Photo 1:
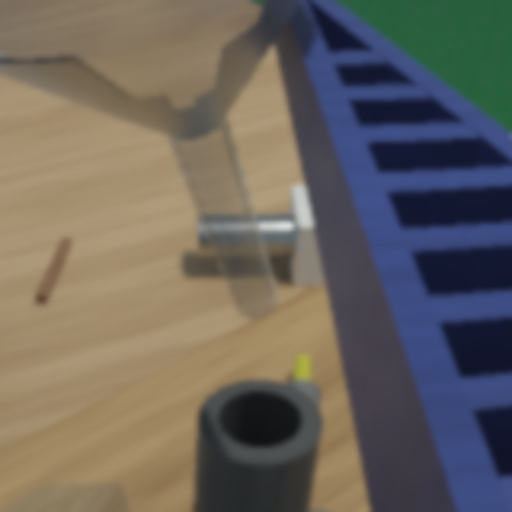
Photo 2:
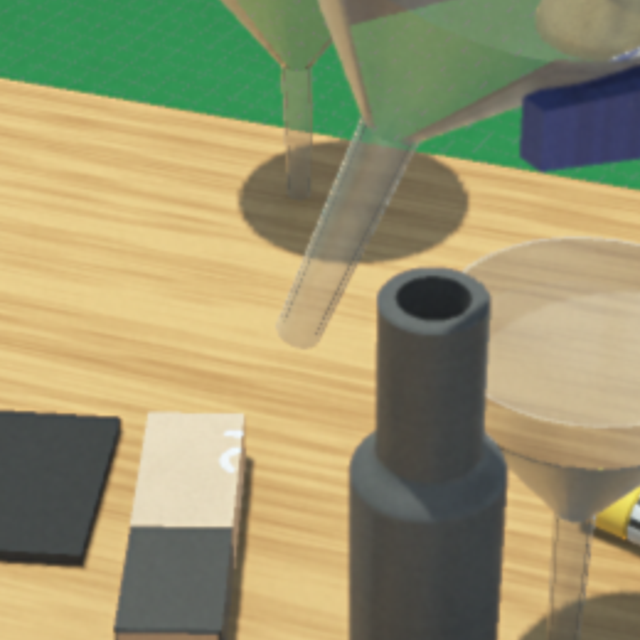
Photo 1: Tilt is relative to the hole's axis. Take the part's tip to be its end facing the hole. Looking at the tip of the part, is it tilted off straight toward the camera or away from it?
Away
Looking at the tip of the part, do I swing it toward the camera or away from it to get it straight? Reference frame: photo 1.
Toward
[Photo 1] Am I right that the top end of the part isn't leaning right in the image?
Yes
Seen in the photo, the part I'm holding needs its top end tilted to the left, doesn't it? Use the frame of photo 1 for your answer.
No
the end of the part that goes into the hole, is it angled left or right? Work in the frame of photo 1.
right
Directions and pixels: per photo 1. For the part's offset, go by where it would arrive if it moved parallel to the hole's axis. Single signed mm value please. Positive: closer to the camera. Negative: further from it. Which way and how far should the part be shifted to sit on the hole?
23
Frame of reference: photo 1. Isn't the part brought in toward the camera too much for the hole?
No
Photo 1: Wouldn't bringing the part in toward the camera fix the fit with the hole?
Yes
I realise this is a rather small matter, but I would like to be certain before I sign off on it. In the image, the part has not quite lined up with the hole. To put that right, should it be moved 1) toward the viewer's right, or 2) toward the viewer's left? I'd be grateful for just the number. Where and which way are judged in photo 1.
1
